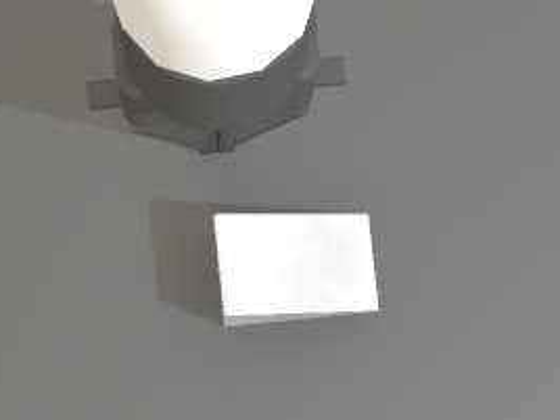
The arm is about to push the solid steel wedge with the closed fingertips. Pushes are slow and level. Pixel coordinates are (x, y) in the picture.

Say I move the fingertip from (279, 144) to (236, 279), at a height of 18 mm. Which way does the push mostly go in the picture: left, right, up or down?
down

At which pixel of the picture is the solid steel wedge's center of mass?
(275, 268)

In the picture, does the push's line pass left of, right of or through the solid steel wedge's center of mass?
Left of it

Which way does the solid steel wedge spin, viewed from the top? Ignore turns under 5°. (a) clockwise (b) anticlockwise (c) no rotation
b
